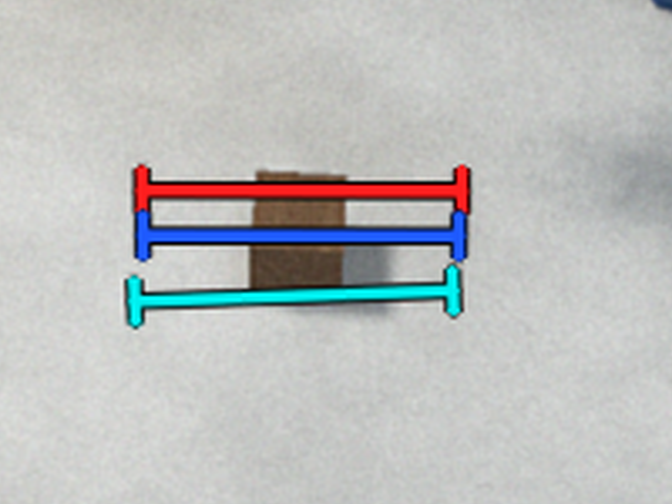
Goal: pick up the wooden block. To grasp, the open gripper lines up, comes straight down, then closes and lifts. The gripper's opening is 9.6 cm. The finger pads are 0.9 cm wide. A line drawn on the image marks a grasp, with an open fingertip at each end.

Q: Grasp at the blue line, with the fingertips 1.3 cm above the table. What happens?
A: It's held firmly, and lifts cleanly.
